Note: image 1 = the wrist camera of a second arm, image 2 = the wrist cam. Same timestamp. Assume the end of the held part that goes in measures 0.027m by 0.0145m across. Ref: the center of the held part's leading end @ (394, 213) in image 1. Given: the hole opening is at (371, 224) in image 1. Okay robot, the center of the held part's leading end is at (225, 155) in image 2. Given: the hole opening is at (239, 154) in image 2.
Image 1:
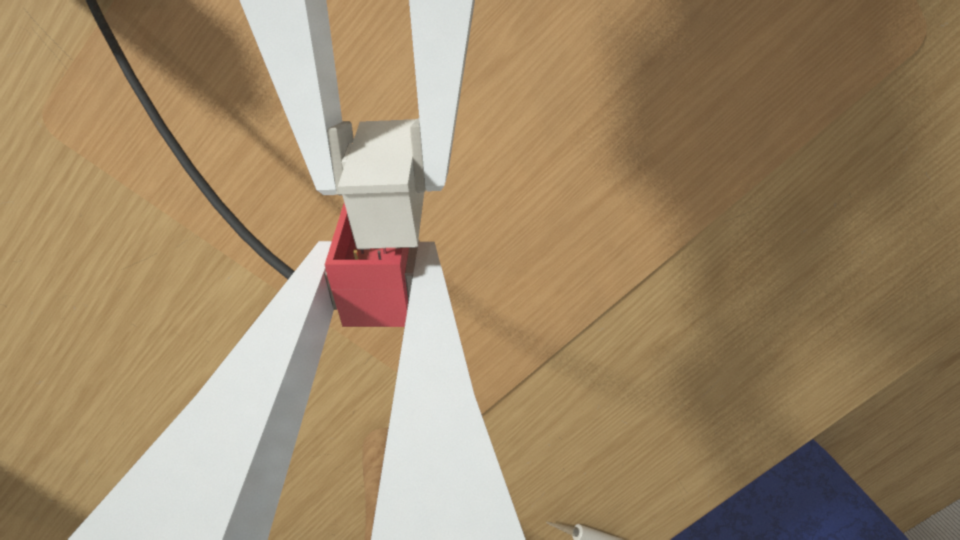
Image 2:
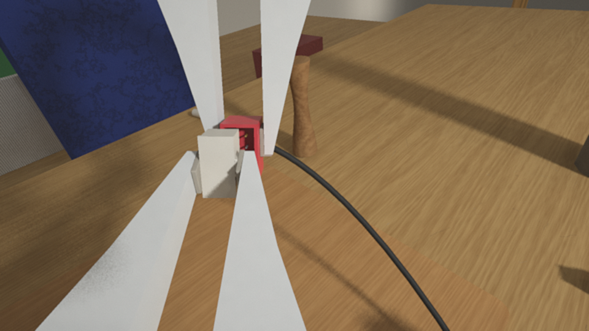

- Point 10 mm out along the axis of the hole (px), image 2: (236, 160)
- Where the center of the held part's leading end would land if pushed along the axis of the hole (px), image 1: (395, 225)
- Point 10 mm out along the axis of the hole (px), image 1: (365, 193)
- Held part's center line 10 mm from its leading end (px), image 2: (221, 162)
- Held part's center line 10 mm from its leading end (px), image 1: (387, 181)
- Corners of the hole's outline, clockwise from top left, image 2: (223, 127), (253, 127), (255, 179), (226, 179)
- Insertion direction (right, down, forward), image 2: [0.01, -0.33, 0.94]
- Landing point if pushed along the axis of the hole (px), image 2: (226, 153)
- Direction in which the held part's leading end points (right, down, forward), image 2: [-0.03, -0.33, 0.94]

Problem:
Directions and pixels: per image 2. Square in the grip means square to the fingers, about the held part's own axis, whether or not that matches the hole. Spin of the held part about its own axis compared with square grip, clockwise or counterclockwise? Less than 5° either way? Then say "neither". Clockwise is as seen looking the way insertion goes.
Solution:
neither
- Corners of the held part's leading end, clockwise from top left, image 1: (374, 184), (425, 182), (417, 247), (357, 249)

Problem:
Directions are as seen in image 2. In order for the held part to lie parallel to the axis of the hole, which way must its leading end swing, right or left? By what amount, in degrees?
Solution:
2° right

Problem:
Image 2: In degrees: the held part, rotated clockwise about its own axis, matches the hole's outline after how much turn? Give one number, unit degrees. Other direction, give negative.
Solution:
0
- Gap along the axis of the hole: 4.0 mm

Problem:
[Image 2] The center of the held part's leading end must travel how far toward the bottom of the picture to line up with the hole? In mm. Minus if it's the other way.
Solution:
0.5

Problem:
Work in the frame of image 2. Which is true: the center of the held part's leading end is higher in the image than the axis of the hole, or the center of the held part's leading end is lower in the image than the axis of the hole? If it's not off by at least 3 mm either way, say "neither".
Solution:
neither
